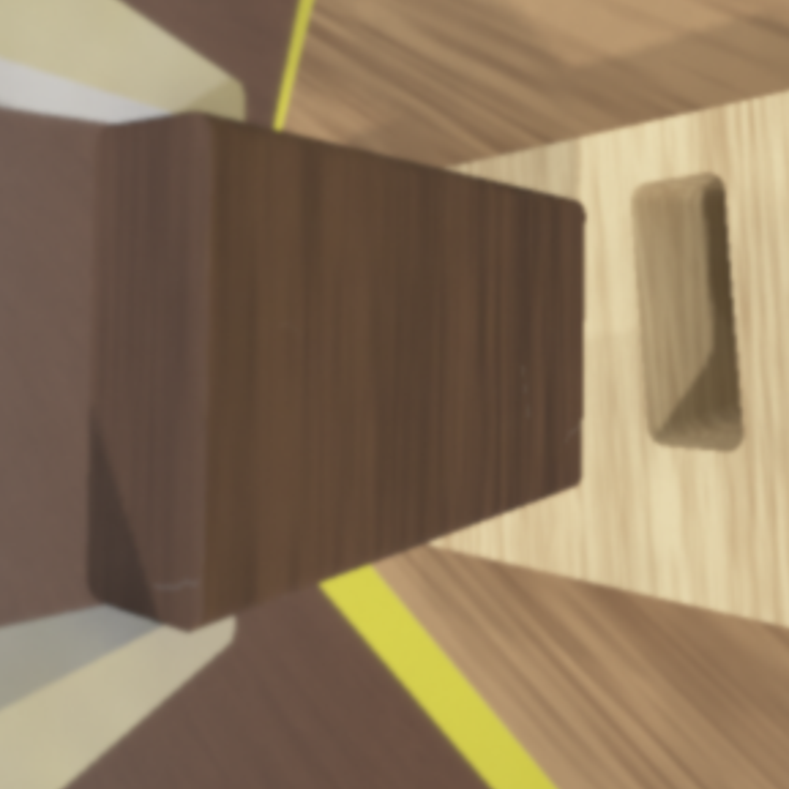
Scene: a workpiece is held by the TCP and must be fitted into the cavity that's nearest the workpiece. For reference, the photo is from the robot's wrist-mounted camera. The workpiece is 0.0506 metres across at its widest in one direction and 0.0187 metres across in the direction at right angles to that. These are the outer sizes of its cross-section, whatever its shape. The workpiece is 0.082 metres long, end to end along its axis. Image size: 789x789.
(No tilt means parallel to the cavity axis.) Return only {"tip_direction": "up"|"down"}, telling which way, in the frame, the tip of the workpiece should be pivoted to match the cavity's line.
{"tip_direction": "up"}

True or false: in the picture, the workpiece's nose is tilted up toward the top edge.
False

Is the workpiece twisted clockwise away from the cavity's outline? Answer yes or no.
Yes

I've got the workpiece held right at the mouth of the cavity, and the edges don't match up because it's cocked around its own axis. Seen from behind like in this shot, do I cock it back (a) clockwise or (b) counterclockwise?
b

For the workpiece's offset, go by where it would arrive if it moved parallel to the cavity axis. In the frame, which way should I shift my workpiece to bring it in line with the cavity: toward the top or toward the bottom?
top

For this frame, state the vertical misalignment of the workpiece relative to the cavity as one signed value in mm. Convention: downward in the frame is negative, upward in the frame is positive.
-2 mm

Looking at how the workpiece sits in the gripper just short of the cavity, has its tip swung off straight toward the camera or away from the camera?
Its tip has swung 12.0° away from the camera.

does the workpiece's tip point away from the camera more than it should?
yes

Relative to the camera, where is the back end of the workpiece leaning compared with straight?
Toward the camera

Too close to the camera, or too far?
Too far.
